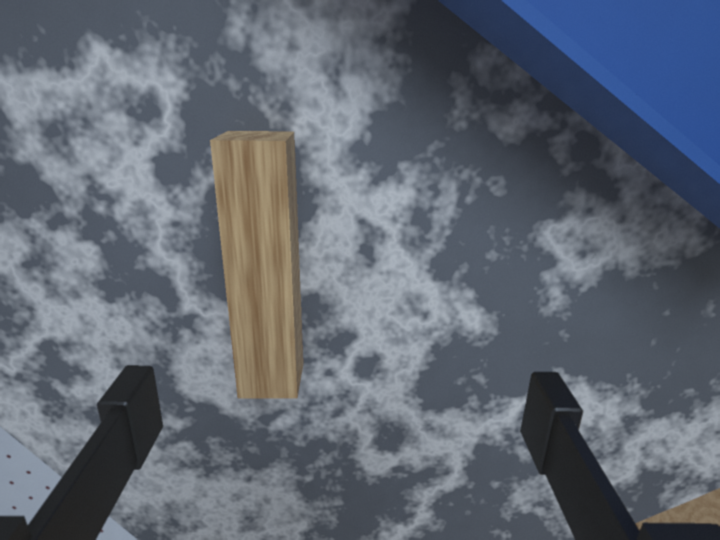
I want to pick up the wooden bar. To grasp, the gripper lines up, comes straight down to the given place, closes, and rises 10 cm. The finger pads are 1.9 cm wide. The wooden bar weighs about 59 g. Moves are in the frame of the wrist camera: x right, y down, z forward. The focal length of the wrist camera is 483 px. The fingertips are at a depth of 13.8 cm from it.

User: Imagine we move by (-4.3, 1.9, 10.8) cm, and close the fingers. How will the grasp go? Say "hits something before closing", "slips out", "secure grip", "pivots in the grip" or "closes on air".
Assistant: secure grip

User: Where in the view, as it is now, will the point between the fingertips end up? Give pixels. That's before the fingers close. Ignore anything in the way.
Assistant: (265, 380)

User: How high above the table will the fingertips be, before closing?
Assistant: 1.3 cm

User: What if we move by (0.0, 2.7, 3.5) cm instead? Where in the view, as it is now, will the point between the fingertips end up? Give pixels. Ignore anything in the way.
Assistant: (346, 449)

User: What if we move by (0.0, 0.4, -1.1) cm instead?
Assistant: (341, 426)

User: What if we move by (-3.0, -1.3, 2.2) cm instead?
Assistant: (254, 341)

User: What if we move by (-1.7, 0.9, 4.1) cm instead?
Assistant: (301, 395)

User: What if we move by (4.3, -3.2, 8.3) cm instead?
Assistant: (442, 281)

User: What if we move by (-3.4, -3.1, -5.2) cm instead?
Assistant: (143, 301)

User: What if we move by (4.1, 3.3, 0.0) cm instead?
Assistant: (486, 516)
